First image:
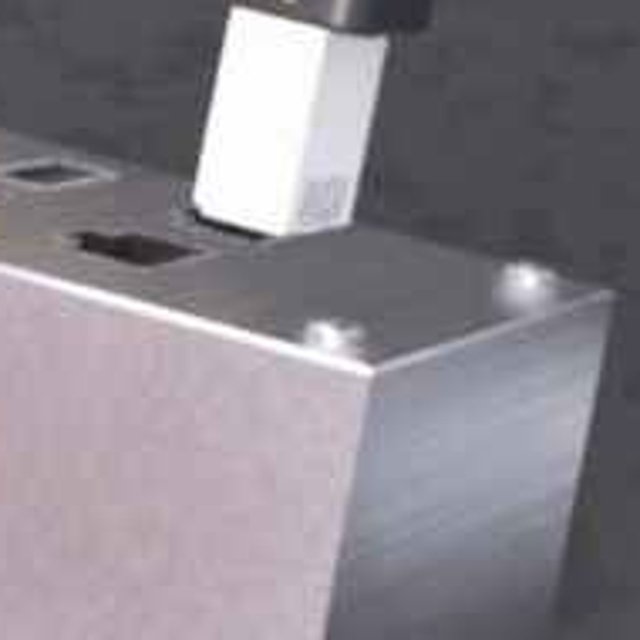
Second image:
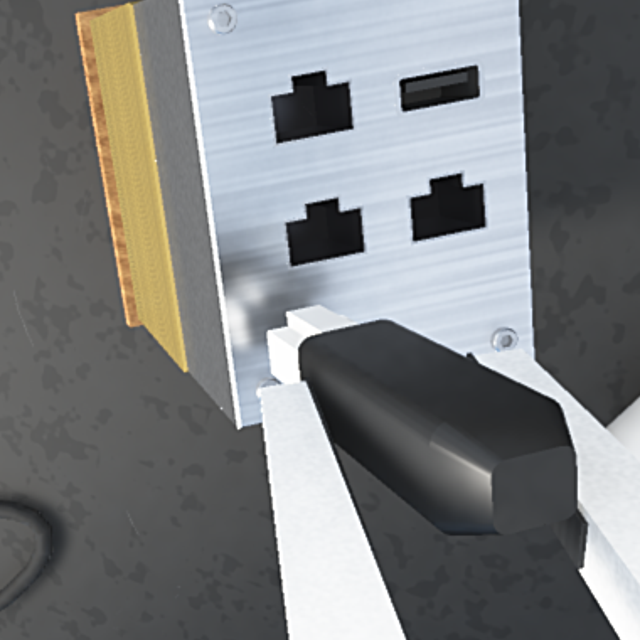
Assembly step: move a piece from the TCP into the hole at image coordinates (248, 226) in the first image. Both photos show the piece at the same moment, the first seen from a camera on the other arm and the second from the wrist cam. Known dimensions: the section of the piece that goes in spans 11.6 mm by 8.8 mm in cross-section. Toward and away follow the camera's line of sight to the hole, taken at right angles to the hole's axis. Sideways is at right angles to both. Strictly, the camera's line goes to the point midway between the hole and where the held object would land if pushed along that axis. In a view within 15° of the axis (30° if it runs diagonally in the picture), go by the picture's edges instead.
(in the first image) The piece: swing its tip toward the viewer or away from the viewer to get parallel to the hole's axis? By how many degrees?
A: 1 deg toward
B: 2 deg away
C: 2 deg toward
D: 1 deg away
B
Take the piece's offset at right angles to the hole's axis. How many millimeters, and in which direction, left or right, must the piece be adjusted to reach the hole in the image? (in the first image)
1.9 mm, left
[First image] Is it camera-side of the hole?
Yes.
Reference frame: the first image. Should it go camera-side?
No.
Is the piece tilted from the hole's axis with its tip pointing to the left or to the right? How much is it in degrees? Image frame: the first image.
left, 1 deg
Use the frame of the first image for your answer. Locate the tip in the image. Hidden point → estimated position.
[275, 220]
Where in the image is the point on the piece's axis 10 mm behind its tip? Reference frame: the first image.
[303, 86]
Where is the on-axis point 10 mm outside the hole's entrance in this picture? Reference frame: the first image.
[270, 106]
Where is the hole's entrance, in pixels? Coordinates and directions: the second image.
[448, 212]
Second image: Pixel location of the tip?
[306, 343]
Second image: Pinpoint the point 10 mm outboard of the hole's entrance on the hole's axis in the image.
[482, 221]
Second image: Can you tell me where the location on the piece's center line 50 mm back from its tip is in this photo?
[497, 466]
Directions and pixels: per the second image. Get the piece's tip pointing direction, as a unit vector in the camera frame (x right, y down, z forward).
[-0.17, -0.27, 0.95]
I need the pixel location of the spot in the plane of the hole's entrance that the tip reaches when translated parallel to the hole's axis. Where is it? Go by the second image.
[292, 333]
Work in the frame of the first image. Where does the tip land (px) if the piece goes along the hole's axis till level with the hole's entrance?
[260, 304]
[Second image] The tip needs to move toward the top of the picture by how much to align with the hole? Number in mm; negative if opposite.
+25.9
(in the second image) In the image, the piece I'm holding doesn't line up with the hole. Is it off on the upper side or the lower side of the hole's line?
lower
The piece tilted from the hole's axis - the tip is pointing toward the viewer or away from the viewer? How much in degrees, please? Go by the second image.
toward, 2 deg
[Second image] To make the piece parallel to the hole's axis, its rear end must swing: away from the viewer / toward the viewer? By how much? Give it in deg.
toward, 2 deg
